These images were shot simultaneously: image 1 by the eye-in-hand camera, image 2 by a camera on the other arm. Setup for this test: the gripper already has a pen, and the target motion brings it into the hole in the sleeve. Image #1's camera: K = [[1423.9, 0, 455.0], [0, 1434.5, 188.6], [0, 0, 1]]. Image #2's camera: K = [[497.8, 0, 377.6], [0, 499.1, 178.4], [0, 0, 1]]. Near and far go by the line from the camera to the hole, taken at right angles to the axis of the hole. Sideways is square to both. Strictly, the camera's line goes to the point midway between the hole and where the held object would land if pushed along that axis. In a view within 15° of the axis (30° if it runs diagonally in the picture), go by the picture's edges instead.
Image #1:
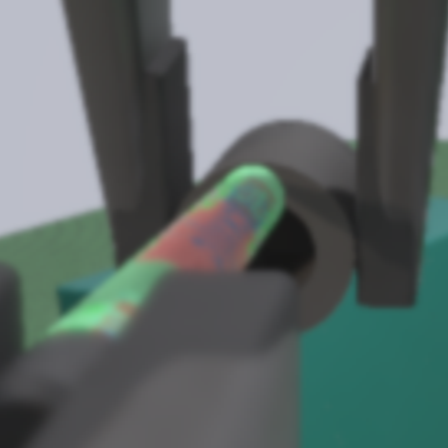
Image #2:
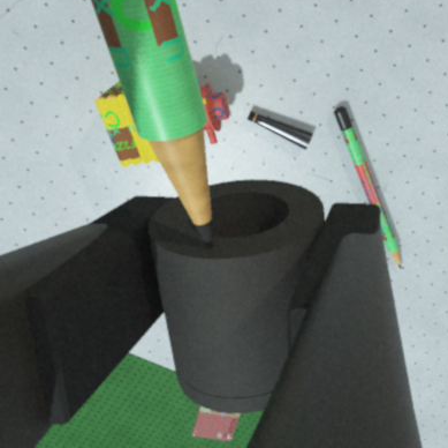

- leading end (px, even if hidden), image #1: [267, 181]
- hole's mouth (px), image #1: [262, 252]
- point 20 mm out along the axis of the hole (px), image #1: [235, 299]
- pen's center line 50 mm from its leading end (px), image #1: [220, 234]
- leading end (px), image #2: [210, 246]
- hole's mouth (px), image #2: [239, 213]
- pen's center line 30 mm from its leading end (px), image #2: [143, 27]
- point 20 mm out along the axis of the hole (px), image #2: [225, 87]
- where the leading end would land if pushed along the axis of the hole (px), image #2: [210, 247]
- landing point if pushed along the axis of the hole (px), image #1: [267, 181]
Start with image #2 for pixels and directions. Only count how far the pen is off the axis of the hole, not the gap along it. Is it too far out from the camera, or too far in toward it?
Too far in toward the camera, 9.5 mm.
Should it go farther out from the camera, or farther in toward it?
Farther out from the camera, 9.5 mm.
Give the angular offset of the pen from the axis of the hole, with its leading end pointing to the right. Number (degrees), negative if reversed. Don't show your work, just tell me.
+7
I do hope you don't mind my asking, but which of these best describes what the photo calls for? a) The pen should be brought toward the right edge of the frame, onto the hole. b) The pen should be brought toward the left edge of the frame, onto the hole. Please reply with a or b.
a
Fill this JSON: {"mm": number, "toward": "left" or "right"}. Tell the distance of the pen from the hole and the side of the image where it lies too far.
{"mm": 4.6, "toward": "left"}
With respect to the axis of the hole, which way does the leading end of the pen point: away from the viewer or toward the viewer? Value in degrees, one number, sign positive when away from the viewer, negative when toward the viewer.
+6
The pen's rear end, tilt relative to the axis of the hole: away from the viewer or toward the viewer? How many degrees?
toward, 6°
